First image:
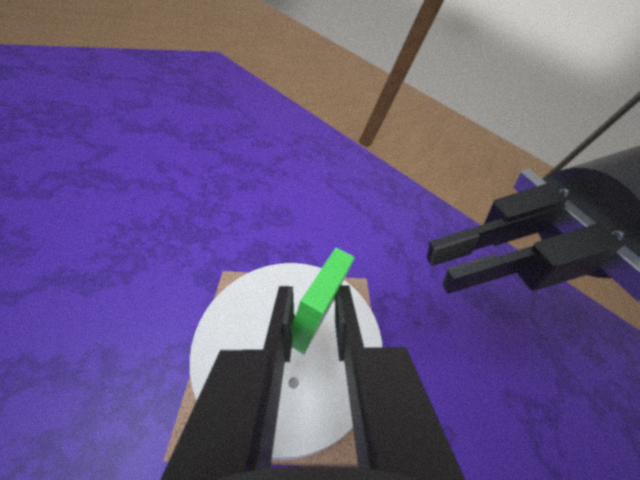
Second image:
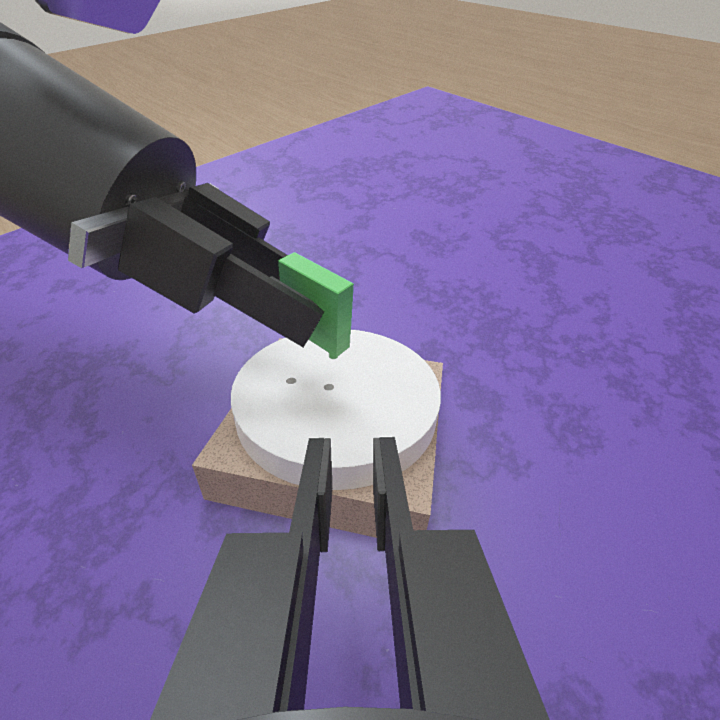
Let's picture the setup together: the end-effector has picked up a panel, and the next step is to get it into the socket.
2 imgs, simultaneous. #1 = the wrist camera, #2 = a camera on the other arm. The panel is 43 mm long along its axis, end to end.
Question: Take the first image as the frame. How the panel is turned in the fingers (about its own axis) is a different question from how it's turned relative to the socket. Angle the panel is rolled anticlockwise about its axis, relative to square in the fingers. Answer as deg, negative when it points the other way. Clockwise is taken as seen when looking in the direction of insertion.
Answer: -27
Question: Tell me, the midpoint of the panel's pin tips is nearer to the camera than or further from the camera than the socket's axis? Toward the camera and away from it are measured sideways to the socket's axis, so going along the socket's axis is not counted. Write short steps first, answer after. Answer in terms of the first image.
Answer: The first image: leading end at (309, 327), socket at (295, 362)
The second image: leading end at (316, 346), socket at (309, 383)
Let g be the gap along the axis, d the offset away from the first image's camera, and s the offset to the right in the first image
s ≈ 6.0 mm
In the first image it looks 16.1 mm out along the axis: 0.31 g + 0.95 d - 0.05 s = 16.1
In the second image it looks 18.3 mm out along the axis: 0.77 g - 0.24 d - 0.6 s = 18.3
Solving: g = 30.7 mm, d = 7.2 mm
=> Further
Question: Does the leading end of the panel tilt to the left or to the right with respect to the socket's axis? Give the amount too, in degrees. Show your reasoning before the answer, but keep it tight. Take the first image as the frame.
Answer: Leading end at (309, 327)
30 mm back along its center line: (323, 293)
If it were straight, that would be at (312, 296)
The difference has a component of 10.1 px to the right
At about 2.32 px/mm, that's 10.1 / 2.32 = 4.4 mm
Its tail end leans asin(4.4 / 30) = 8° that way, so its leading end points to the left
=> 8° left
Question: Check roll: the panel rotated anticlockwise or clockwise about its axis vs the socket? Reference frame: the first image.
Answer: Clockwise
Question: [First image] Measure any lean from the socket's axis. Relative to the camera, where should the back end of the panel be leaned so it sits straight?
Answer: Toward the camera
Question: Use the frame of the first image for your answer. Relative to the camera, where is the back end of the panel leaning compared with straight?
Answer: Away from the camera
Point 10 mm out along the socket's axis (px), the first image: (295, 355)
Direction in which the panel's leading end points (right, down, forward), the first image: [-0.23, 0.71, 0.67]
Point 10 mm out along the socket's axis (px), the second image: (309, 369)
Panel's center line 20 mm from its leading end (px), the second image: (316, 314)
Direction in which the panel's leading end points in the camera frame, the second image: [-0.06, 0.68, 0.73]
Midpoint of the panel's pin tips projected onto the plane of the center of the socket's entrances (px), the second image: (318, 393)
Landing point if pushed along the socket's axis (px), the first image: (306, 350)
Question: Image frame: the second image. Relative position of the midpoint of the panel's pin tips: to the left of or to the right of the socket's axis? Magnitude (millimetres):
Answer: 4.5 mm right
